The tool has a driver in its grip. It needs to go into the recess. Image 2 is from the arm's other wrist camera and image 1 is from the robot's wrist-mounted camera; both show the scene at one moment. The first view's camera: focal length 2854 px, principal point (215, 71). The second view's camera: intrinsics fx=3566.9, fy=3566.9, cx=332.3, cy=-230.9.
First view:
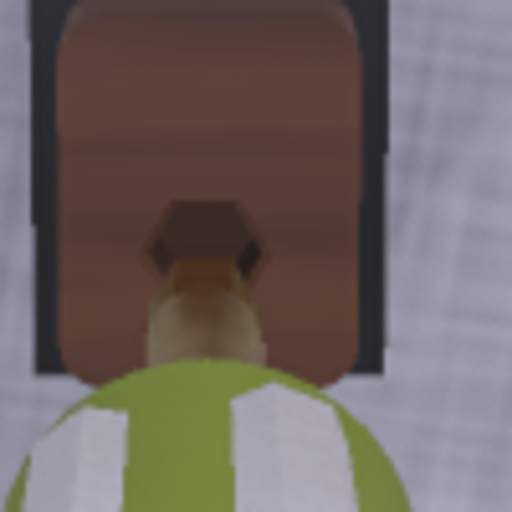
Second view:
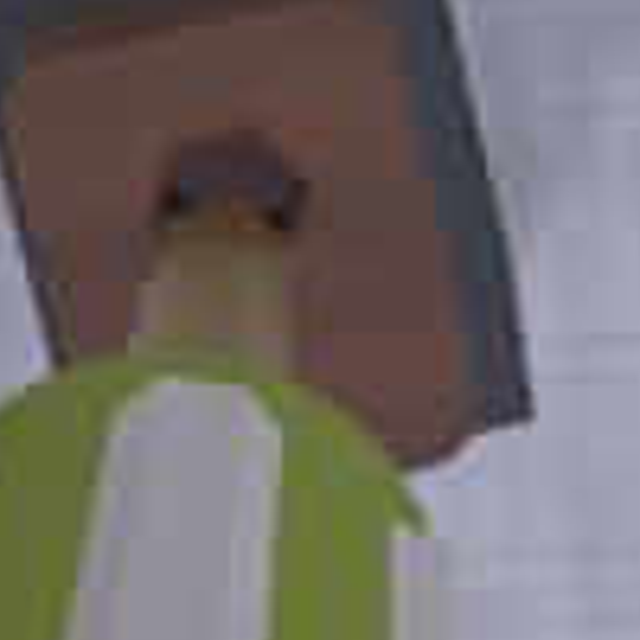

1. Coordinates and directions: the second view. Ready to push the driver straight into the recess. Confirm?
Yes. It's lined up and straight, so push it straight in.
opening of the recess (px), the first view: (205, 255)
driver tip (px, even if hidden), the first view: (203, 303)
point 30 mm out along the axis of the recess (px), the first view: (204, 370)
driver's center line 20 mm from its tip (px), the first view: (204, 385)
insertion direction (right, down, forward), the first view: [0.00, -0.21, 0.98]
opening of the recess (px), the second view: (229, 202)
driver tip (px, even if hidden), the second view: (222, 263)
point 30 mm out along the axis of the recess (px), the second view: (209, 358)
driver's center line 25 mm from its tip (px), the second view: (200, 409)
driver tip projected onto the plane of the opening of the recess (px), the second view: (230, 200)
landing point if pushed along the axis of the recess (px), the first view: (204, 256)
